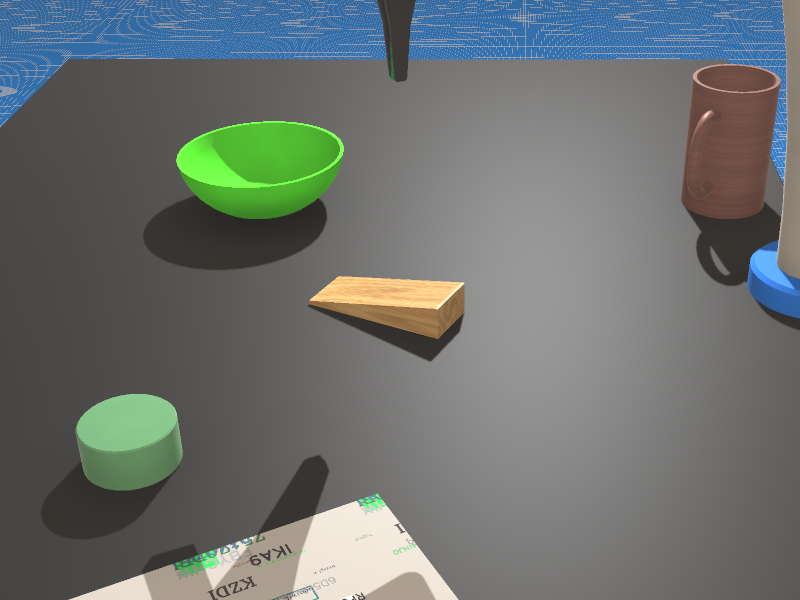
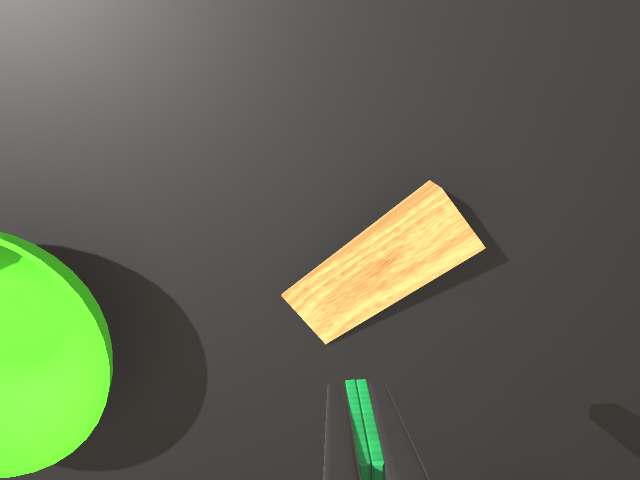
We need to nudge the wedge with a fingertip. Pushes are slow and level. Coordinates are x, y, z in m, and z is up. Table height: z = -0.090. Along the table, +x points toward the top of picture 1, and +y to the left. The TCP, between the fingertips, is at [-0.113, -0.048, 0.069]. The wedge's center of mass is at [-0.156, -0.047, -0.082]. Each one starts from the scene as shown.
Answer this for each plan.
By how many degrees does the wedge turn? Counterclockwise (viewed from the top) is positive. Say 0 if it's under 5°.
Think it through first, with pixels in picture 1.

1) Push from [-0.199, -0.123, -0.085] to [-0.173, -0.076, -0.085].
Center of mass: [402, 302]
Path: [515, 336] to [444, 317]
The line of the push goes through the center of mass.
That leaves almost no lever to turn it.
Answer: 0

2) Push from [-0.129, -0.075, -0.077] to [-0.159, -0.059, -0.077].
Center of mass: [402, 302]
Path: [441, 277] to [419, 297]
Looking along the push, its line passes 0.012 m left of the center of mass.
Pushing on the left turns it clockwise.
Answer: -19
